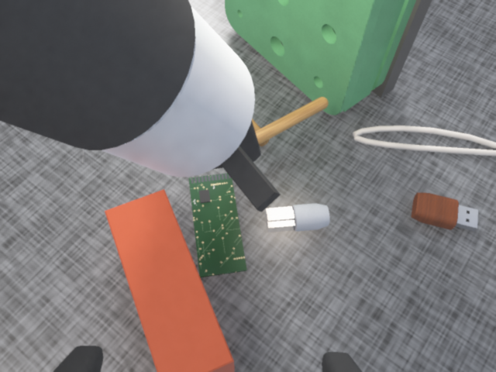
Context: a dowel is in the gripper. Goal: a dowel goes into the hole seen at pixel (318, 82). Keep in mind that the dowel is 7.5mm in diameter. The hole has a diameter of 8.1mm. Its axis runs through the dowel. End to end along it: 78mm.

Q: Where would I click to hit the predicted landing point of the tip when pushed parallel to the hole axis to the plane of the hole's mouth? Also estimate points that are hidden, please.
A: (334, 95)
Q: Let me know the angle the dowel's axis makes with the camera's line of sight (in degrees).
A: 56 degrees
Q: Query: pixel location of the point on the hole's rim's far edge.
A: (315, 84)
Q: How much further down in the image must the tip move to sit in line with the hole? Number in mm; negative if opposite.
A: -12.2
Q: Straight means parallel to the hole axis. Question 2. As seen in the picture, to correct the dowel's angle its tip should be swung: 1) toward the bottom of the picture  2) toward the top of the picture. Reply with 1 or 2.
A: 2
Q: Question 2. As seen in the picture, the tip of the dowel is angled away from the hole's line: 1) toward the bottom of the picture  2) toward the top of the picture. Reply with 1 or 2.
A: 1
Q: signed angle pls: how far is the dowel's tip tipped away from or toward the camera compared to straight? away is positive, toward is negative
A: +2°
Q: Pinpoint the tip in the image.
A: (326, 100)
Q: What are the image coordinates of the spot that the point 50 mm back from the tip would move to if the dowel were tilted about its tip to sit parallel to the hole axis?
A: (263, 143)
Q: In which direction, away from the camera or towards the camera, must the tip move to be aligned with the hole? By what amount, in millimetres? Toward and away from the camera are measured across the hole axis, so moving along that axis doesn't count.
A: Away, 6.6 mm
